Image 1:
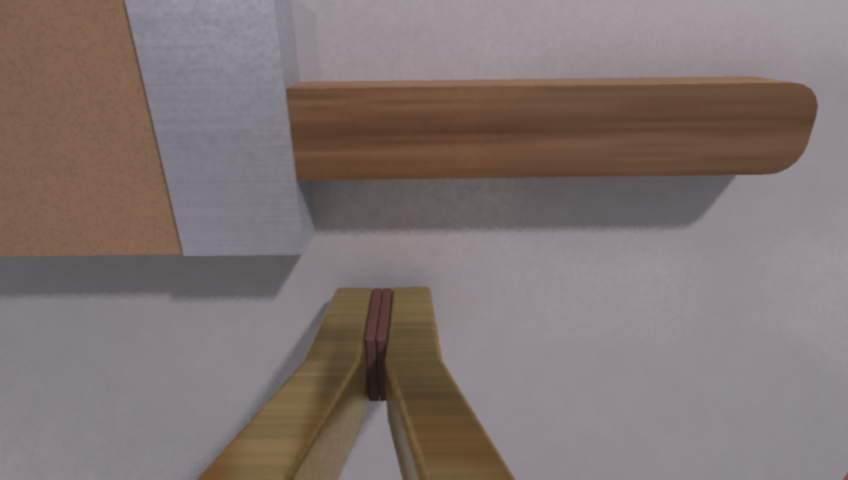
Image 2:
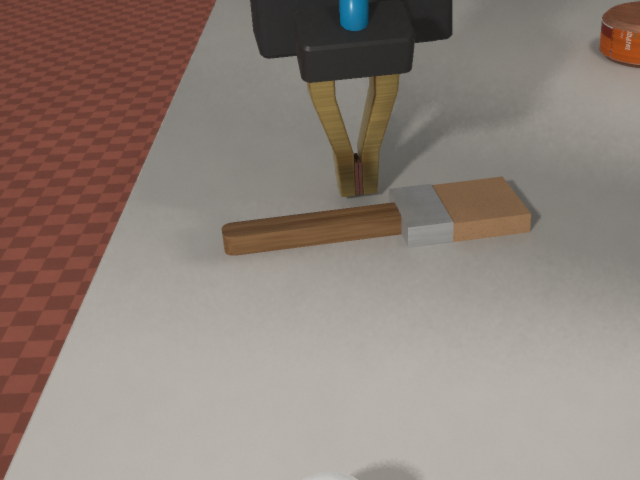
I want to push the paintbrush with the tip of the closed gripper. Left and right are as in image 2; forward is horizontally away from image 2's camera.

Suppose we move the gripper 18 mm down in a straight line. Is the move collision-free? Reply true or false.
false
